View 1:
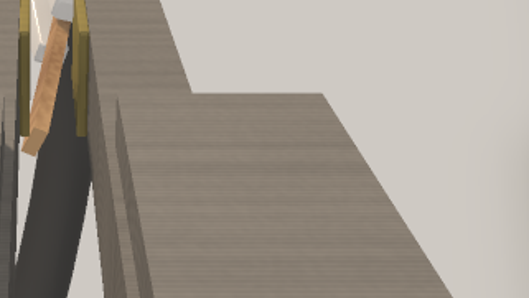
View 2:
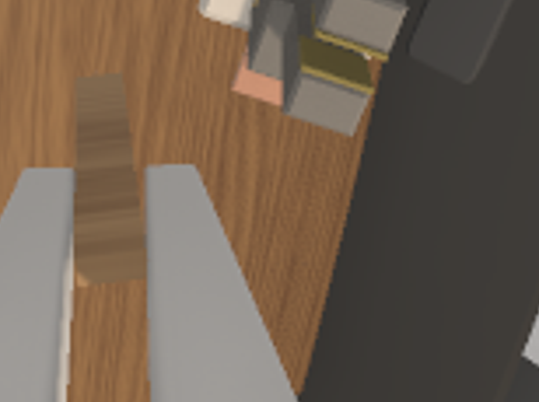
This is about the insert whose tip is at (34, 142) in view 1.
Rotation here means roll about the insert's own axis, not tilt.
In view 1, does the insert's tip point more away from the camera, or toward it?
Toward
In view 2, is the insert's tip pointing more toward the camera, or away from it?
Away
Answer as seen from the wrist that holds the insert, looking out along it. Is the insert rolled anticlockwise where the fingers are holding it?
Yes
